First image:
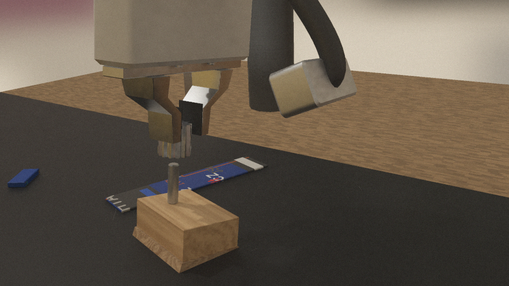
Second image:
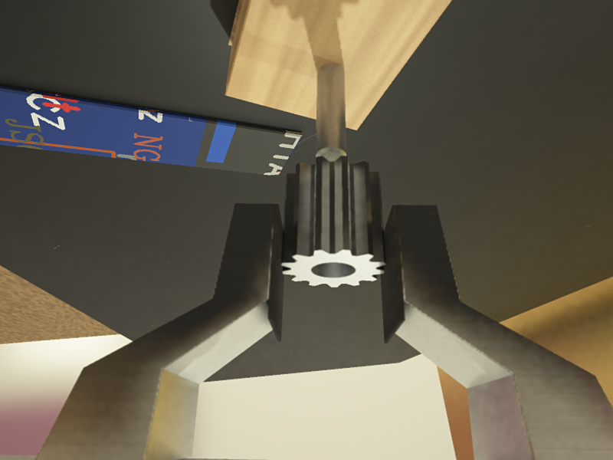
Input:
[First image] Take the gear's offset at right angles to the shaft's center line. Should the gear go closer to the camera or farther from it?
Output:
Farther

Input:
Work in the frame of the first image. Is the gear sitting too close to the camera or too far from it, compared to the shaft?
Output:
Too close

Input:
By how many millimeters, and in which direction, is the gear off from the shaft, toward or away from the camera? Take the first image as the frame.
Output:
1 mm toward the camera
